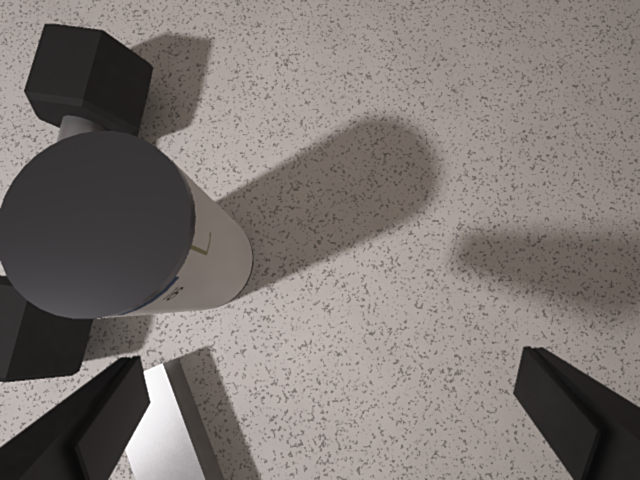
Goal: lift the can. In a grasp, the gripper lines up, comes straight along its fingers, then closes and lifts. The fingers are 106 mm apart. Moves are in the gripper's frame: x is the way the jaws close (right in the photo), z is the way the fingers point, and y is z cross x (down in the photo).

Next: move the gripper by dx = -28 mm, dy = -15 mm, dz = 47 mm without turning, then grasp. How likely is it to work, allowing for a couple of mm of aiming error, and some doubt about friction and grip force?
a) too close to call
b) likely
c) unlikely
c

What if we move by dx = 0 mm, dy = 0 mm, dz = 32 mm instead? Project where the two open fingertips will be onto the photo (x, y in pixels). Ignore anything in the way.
(184, 317) and (470, 310)

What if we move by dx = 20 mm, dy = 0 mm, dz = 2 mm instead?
(217, 373) and (581, 364)

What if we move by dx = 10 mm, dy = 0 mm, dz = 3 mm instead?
(184, 372) and (543, 363)

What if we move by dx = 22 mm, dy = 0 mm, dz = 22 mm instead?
(238, 331) and (545, 324)

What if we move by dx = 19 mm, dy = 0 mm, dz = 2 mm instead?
(214, 372) and (577, 364)

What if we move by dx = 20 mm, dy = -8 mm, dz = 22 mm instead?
(229, 312) and (544, 305)

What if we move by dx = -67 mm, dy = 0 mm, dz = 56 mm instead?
(47, 290) and (293, 284)
